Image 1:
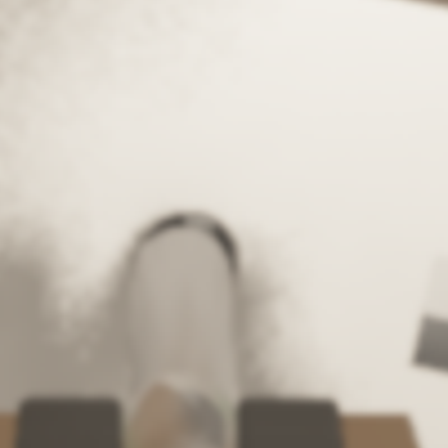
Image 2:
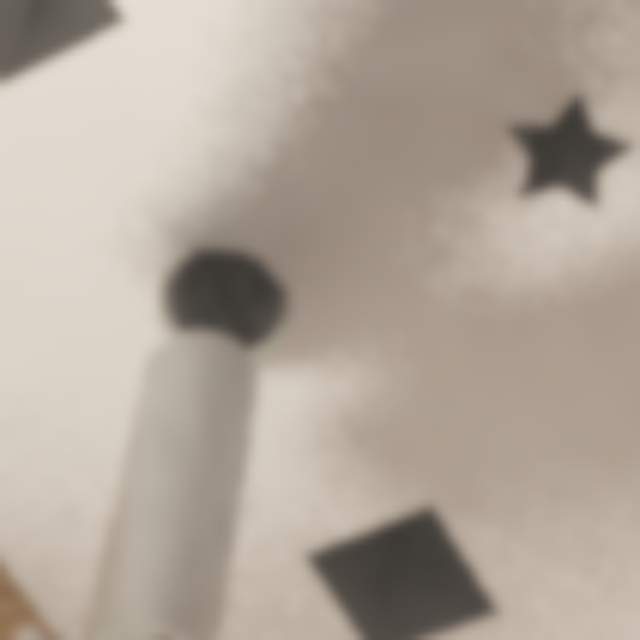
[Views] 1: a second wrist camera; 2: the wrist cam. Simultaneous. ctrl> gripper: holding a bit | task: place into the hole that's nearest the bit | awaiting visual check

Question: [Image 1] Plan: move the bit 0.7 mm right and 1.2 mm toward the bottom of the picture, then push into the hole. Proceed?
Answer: Not yet. Swing the bit's tail end 4 deg toward the top of the picture, pivoting on its leading end. Then make that move, and guide it straight in.
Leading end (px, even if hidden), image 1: x=181, y=271
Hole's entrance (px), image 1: x=188, y=262
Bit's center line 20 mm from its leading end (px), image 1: x=181, y=348
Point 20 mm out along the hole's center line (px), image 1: x=189, y=321
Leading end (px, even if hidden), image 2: x=202, y=377
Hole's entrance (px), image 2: x=223, y=306
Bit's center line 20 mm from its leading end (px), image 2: x=173, y=528
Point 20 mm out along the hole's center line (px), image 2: x=182, y=458
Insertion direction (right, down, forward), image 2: [0.17, -0.68, 0.71]
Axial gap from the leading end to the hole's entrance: 7.7 mm
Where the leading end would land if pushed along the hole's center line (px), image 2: x=217, y=320
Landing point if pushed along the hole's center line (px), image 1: x=181, y=250
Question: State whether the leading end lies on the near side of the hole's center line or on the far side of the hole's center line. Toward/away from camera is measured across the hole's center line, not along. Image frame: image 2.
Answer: Far side
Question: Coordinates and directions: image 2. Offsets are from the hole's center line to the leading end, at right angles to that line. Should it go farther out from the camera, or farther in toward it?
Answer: Farther in toward the camera, 1.4 mm.
